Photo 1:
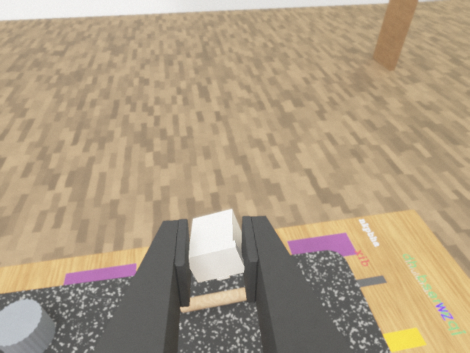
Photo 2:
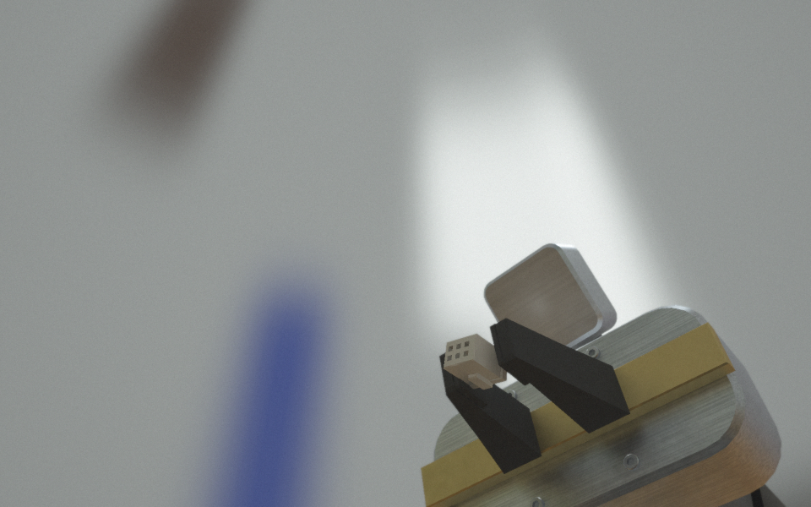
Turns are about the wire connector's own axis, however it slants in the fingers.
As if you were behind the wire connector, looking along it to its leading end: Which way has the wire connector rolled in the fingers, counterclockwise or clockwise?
Counterclockwise

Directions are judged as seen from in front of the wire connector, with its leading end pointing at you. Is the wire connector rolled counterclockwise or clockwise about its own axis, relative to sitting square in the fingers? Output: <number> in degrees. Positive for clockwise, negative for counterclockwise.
18

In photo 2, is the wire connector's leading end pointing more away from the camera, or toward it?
Toward

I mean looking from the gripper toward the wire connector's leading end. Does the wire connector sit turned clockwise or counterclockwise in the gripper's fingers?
Counterclockwise
